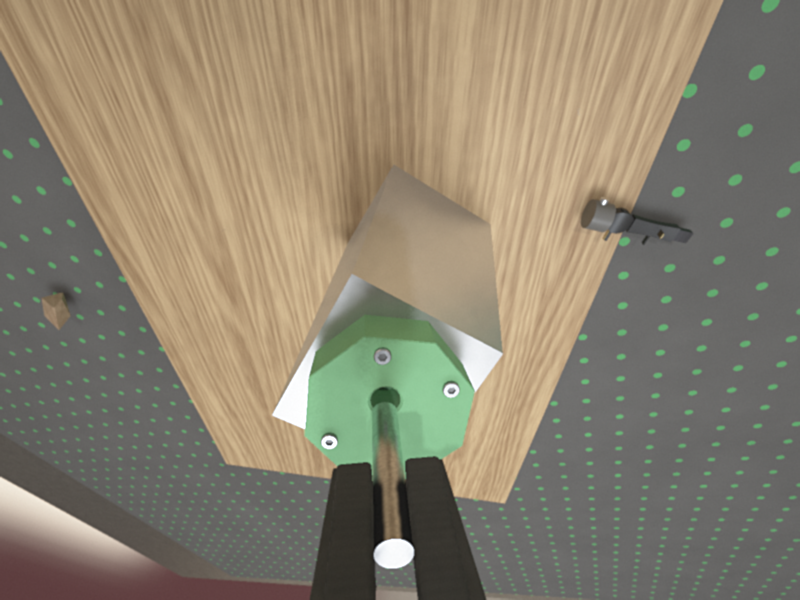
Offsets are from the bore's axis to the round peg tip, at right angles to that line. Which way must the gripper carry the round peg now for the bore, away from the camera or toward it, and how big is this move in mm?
Toward the camera, 1 mm.
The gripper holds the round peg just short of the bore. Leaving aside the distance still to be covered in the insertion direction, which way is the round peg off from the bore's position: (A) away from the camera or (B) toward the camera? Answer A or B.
A
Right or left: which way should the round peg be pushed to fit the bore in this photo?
It should be pushed to the right.
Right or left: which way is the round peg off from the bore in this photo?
It's off to the left.
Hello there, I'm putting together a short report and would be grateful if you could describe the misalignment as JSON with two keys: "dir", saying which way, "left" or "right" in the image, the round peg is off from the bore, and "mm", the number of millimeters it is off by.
{"dir": "left", "mm": 1}
